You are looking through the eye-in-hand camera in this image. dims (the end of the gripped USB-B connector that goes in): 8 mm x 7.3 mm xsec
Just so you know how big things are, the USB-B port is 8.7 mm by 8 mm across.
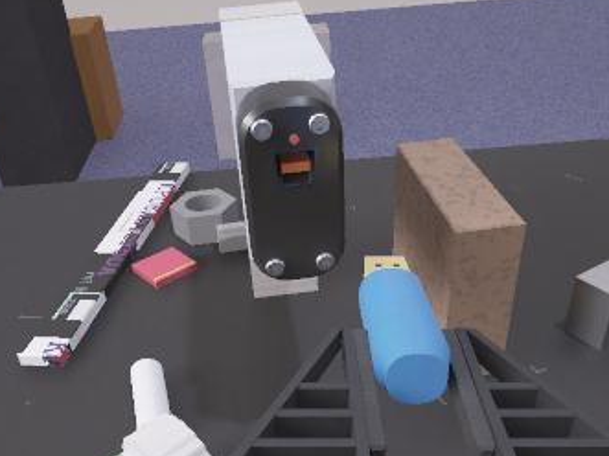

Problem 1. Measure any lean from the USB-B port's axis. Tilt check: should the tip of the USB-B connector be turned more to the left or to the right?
left
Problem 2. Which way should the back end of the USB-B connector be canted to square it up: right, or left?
It should be canted right.
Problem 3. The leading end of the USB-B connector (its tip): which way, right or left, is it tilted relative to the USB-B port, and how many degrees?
Right, 3°
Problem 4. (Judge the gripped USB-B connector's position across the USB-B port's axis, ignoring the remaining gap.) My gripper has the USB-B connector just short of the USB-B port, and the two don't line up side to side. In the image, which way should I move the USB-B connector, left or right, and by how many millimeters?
Left, 10 mm
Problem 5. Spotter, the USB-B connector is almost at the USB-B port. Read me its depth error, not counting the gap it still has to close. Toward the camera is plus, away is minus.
-17 mm
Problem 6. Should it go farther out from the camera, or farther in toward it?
Farther in toward the camera, 17 mm.
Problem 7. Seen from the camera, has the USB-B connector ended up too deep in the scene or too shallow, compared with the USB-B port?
Too deep
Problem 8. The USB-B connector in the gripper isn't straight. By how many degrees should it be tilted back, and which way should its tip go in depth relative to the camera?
13°, tip toward the camera
